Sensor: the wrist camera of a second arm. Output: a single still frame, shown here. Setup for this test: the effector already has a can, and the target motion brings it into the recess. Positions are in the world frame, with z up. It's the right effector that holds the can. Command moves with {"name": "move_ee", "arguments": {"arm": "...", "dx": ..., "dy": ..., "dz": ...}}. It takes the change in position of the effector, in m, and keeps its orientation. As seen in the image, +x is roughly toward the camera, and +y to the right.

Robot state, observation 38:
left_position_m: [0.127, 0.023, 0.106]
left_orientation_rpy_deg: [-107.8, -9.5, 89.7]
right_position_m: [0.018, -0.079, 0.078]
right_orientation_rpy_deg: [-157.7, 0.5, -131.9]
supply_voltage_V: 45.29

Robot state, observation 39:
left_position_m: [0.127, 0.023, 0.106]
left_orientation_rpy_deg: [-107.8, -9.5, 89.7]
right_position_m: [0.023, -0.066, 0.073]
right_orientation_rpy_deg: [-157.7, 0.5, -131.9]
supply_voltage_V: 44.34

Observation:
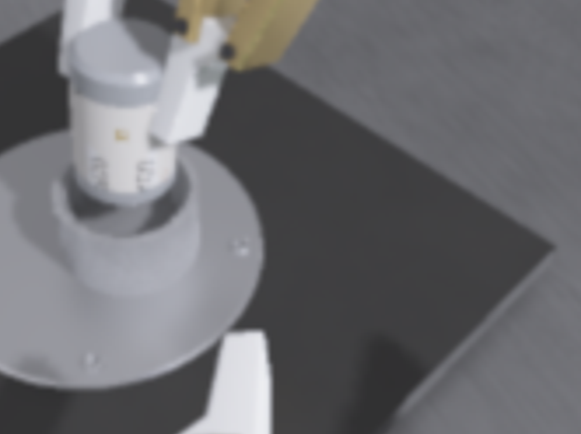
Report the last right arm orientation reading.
[-157.7, 0.5, -131.9]
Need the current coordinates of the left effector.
[0.127, 0.023, 0.106]
